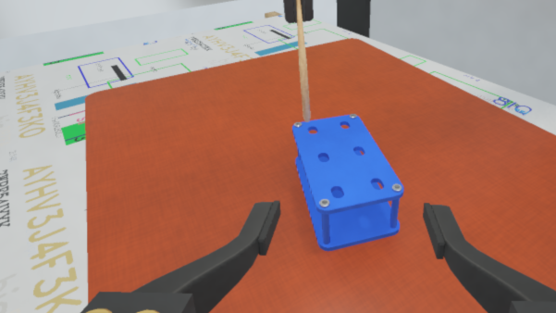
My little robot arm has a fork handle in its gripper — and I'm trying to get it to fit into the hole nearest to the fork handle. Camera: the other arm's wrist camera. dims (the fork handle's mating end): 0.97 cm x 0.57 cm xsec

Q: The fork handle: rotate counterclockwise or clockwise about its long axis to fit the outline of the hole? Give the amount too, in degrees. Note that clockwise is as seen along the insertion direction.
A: Unclear from this view: somewhere between 23° clockwise and 14° counterclockwise. A closer look or another angle would help.
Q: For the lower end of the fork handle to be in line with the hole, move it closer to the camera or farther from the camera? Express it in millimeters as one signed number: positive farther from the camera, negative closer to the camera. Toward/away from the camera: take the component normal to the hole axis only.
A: +2.7
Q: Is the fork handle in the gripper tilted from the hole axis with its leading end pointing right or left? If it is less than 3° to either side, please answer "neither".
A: neither
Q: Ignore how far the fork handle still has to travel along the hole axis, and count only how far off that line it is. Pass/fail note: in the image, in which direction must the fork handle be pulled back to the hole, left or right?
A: Right
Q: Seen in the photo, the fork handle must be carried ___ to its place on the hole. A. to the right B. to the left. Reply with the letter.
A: A
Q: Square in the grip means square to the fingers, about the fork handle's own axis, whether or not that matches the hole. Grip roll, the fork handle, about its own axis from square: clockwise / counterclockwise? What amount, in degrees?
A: Unclear from this view: probably between 32° clockwise and 5° counterclockwise. I'd look again from closer, or from another side.
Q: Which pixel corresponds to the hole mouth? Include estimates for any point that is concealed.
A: (312, 130)
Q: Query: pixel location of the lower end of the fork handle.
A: (307, 120)
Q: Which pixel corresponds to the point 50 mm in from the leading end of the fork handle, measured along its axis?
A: (302, 61)
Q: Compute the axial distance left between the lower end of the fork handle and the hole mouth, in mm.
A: 11.4 mm
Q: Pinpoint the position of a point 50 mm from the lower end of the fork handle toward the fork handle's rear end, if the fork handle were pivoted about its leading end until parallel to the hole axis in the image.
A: (302, 61)
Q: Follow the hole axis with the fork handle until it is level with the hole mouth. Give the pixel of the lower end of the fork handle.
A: (308, 132)
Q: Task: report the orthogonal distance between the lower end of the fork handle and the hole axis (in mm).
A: 4.9 mm
